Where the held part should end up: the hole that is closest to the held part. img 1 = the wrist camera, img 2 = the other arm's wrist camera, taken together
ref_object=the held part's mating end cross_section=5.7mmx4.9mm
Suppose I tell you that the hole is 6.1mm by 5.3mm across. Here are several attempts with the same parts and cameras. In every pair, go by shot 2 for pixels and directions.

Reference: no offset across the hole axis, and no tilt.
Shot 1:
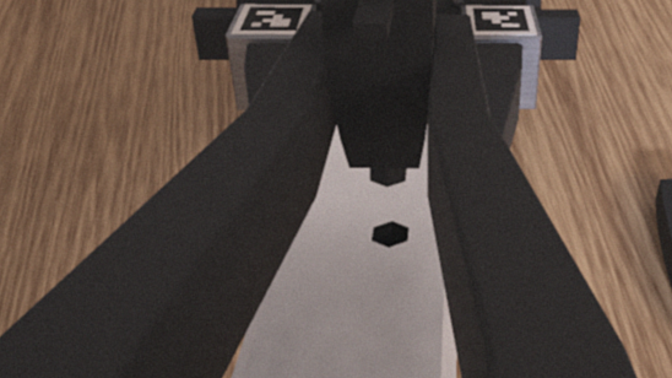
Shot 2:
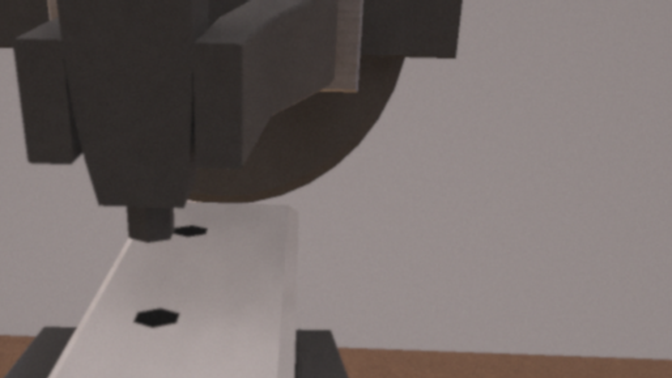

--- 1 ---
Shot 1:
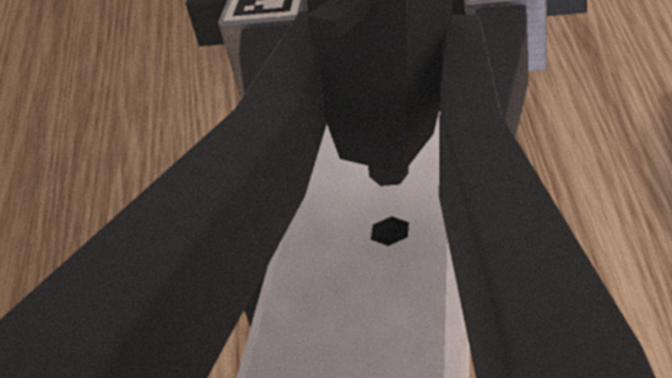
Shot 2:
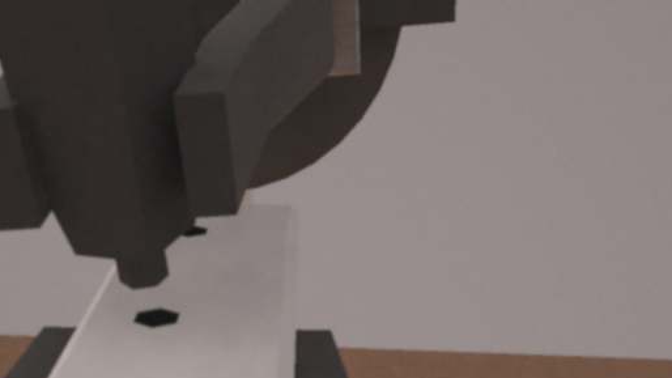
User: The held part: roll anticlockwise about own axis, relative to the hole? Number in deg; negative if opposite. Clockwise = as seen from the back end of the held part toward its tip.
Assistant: -21

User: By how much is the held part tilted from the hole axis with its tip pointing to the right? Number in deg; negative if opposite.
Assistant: 6

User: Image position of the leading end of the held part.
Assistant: (144, 279)

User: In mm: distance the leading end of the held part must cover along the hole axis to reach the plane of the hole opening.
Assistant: 7 mm
